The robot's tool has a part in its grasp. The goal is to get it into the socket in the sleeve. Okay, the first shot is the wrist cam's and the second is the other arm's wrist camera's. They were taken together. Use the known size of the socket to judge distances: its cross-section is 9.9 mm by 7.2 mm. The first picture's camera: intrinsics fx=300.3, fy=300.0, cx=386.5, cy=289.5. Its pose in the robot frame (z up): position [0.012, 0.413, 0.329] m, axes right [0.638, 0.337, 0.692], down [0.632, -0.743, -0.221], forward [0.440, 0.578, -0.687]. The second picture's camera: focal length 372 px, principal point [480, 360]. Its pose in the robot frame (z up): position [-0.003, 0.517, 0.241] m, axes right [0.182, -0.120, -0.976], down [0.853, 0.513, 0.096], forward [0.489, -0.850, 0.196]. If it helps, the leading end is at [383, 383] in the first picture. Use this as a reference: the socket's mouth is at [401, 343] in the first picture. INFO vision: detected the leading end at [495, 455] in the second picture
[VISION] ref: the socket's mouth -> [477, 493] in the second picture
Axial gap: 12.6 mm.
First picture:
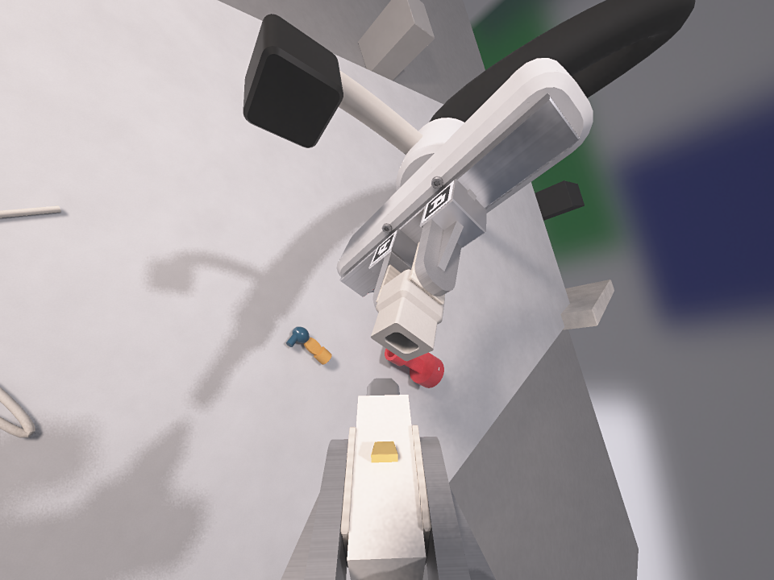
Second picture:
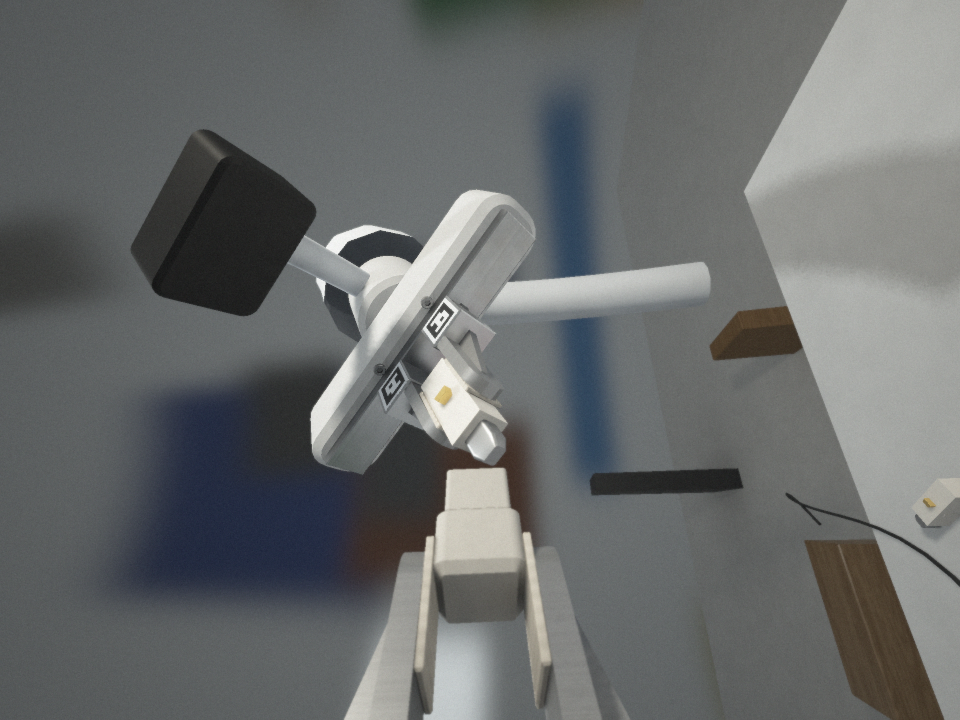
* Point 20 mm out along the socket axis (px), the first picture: [387, 403]
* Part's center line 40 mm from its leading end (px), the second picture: [447, 383]
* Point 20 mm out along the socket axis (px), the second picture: [475, 437]
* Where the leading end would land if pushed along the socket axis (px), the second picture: [498, 493]
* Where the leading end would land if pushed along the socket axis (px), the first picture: [391, 348]

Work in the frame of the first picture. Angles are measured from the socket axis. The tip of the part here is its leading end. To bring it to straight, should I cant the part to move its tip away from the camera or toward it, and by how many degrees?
Tip toward the camera, 18°

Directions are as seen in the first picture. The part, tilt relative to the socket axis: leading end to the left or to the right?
Left

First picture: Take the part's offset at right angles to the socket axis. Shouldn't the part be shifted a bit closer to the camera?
Yes

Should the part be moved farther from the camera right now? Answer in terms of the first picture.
No

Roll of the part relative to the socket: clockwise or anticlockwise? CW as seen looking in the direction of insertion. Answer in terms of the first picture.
Anticlockwise

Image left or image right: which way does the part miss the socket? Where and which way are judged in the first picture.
Image left

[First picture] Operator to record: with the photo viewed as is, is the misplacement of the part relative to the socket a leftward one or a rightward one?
Leftward

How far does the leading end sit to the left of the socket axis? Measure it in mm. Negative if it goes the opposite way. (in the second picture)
-5.1

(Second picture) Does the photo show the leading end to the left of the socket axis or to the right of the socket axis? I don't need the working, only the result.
Right
